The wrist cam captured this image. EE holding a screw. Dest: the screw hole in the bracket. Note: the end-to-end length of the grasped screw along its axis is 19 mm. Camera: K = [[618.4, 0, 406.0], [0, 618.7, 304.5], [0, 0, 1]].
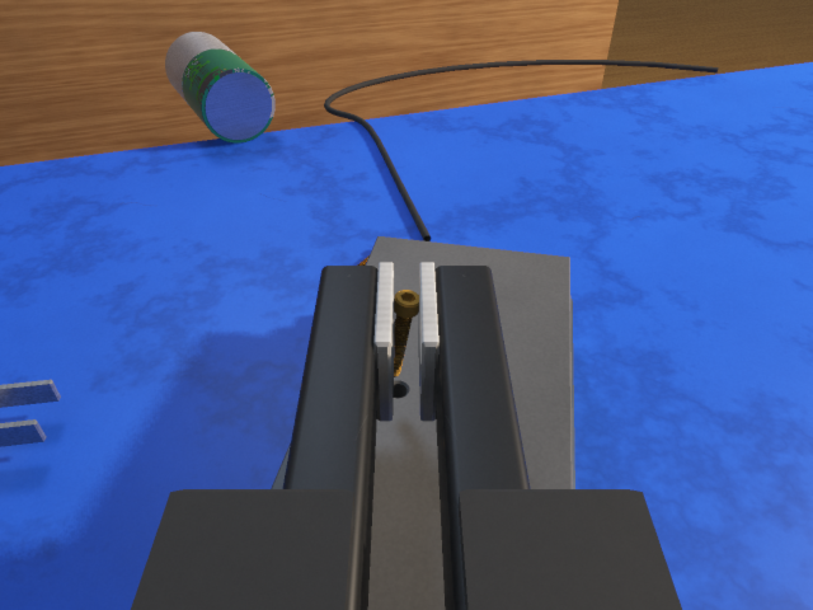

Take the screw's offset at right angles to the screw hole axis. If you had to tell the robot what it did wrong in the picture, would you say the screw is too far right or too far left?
I'd say it's too far left.
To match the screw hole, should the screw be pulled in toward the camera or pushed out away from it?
Pushed out
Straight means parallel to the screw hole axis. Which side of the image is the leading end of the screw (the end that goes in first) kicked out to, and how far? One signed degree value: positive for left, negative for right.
9°
